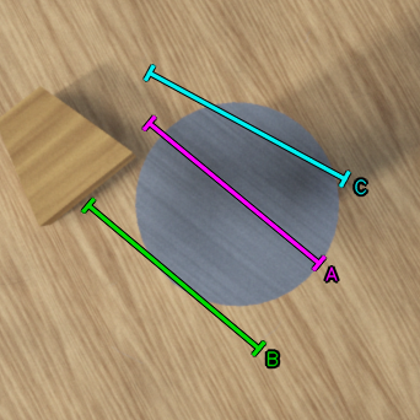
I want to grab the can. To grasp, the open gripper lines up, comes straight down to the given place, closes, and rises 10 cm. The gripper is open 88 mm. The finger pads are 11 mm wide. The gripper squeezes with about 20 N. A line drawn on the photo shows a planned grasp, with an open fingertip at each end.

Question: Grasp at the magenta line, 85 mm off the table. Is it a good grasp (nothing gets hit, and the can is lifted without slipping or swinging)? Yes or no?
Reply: Yes
